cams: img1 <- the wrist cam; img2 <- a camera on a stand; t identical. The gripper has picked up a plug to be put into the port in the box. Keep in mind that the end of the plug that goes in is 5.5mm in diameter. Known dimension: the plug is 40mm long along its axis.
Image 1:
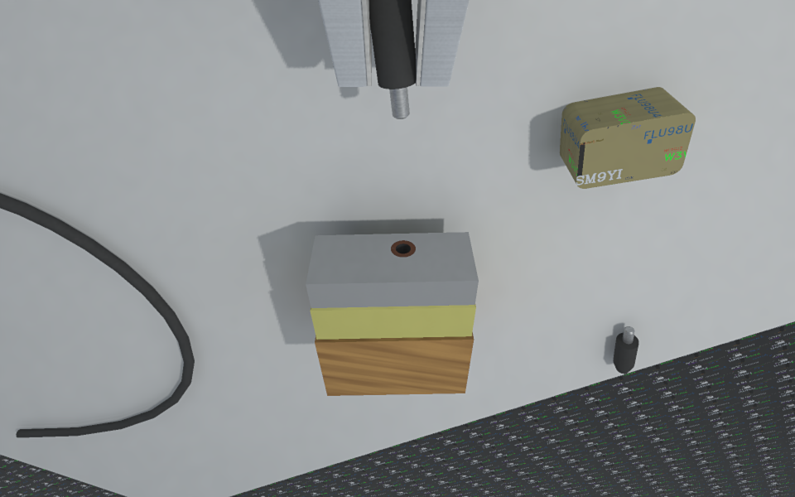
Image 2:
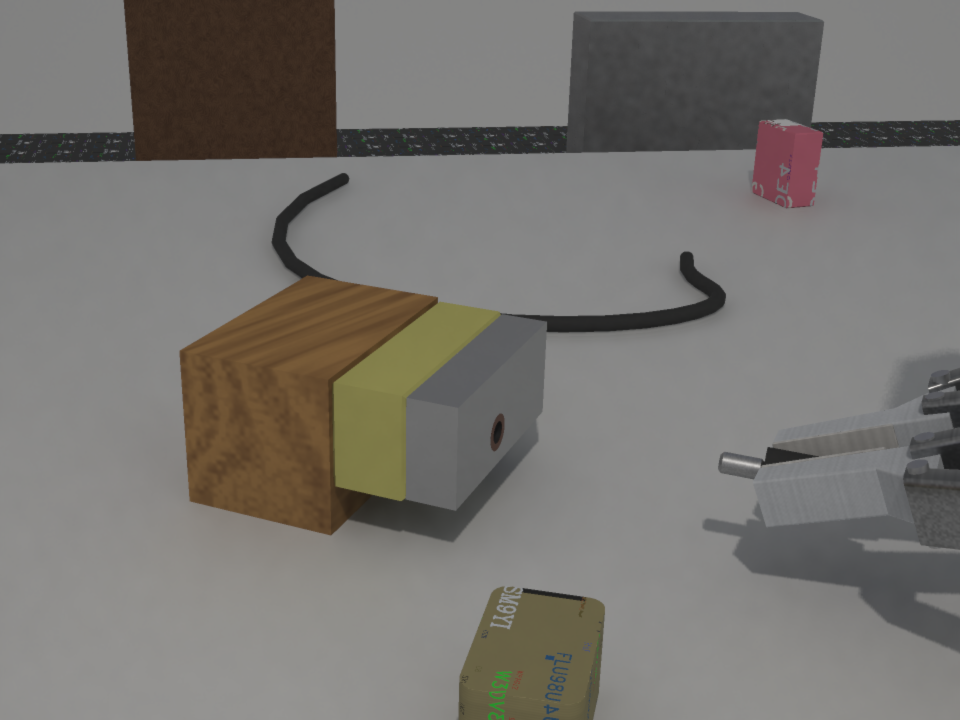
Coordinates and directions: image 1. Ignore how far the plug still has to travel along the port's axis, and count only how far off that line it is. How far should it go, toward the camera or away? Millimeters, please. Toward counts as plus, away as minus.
-4.1 mm

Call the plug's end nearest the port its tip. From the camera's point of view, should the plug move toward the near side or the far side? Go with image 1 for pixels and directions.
Toward the far side.

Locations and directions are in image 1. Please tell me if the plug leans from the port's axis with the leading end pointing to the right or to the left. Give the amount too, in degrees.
right, 5 degrees

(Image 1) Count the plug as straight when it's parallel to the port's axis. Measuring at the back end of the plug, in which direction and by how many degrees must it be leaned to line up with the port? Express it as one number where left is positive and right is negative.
-5°

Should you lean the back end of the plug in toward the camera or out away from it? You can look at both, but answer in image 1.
toward

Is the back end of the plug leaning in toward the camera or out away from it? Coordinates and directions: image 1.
away

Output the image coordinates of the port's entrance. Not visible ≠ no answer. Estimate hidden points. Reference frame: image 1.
(403, 248)

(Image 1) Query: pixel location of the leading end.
(401, 116)

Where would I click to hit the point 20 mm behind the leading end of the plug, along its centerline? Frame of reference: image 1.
(394, 50)

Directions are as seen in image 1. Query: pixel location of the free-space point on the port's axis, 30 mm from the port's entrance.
(402, 188)

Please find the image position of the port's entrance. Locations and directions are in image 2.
(497, 432)

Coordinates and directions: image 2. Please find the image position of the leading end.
(719, 461)

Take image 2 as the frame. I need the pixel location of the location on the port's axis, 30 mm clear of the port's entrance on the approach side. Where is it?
(604, 453)

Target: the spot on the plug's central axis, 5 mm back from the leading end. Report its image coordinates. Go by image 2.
(739, 465)

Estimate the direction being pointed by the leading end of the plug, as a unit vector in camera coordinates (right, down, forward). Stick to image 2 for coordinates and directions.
[-0.95, -0.17, 0.25]

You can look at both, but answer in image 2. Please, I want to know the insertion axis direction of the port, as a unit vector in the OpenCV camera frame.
[-0.93, -0.17, 0.34]

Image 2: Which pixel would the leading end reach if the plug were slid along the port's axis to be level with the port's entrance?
(498, 418)

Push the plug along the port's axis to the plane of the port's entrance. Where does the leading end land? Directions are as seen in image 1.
(403, 255)

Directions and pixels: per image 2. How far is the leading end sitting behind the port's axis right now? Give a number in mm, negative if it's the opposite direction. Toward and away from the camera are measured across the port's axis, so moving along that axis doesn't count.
-1.7

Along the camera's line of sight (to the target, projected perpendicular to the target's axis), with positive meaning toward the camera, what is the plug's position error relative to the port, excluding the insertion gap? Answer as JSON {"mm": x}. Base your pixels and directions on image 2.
{"mm": 1.7}

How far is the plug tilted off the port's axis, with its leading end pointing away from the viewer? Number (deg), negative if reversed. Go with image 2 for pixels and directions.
-5

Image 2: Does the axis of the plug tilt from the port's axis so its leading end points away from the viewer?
no
